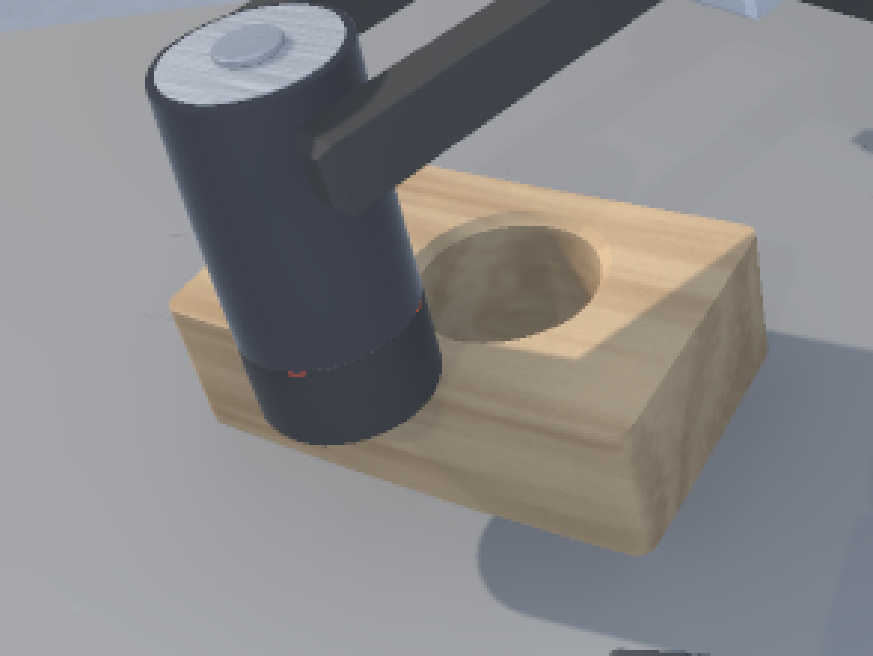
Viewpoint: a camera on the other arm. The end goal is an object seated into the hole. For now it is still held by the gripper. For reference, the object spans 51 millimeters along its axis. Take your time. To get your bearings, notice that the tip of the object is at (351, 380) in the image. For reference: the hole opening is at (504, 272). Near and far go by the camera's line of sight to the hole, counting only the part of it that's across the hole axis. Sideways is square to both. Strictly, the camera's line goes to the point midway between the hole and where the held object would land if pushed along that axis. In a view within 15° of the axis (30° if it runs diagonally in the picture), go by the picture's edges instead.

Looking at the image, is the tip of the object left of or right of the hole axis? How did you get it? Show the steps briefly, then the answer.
Tip at (351, 380), hole at (504, 272)
Gap along the axis ≈ 1.2 mm
Pushed straight in, it lands at (353, 386)
Its miss has a component of 177.2 px left
Scale that way ≈ 7.02 px/mm
Offset = 177.2 / 7.02 = 25.2 mm
Answer: left

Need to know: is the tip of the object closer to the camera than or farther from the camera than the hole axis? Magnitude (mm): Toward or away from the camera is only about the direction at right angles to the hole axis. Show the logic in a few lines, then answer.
Tip at (351, 380), hole at (504, 272)
Gap along the axis ≈ 1.2 mm
Pushed straight in, it lands at (353, 386)
Its miss has a component of 69.5 px closer to the camera
Scale that way ≈ 4.36 px/mm
Offset = 69.5 / 4.36 = 15.9 mm
Answer: closer, 15.9 mm

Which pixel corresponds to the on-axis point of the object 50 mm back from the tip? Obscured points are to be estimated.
(249, 50)

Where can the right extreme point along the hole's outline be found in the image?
(596, 247)

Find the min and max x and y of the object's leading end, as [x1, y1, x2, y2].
[260, 318, 443, 448]

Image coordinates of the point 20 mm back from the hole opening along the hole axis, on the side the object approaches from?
(478, 157)

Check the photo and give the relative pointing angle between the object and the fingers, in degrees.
86°
